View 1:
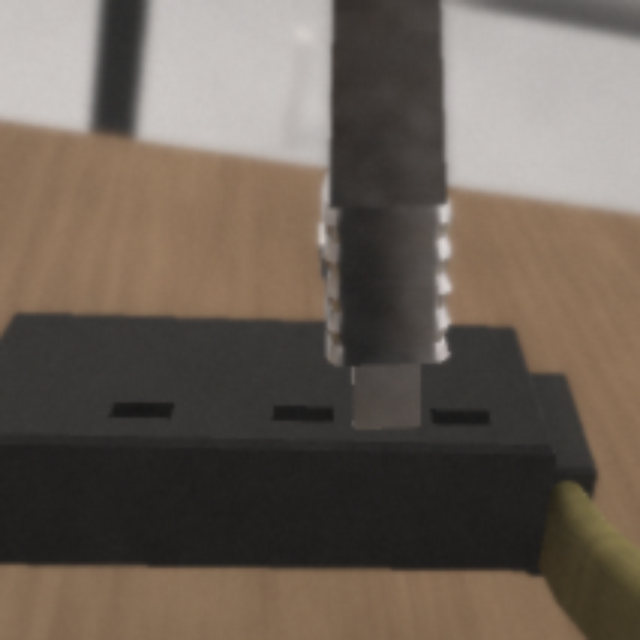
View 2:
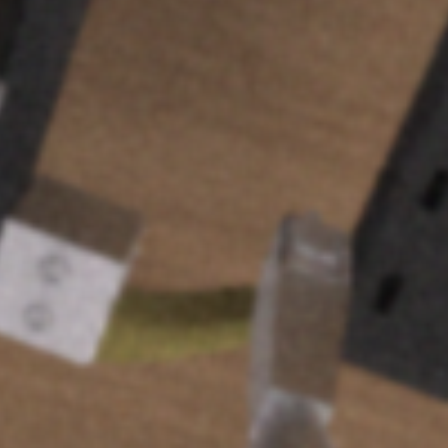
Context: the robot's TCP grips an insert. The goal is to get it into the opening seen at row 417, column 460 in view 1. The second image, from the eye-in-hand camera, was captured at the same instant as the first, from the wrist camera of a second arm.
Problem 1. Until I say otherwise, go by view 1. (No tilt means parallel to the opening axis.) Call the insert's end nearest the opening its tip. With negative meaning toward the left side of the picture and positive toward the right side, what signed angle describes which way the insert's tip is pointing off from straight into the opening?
+3°

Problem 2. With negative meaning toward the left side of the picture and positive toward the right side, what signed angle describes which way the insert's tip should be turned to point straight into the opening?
-3°

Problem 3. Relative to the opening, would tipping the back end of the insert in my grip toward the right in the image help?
Yes

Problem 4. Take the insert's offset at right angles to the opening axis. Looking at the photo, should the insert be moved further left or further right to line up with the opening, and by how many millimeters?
Further right, 7.0 mm

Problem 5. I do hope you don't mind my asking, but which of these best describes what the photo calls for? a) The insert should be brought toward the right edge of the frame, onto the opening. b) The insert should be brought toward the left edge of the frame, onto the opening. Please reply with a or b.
a

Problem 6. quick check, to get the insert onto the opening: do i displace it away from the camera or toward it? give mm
away from the camera, 15.4 mm

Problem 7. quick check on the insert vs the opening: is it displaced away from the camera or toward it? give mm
toward the camera, 15.4 mm
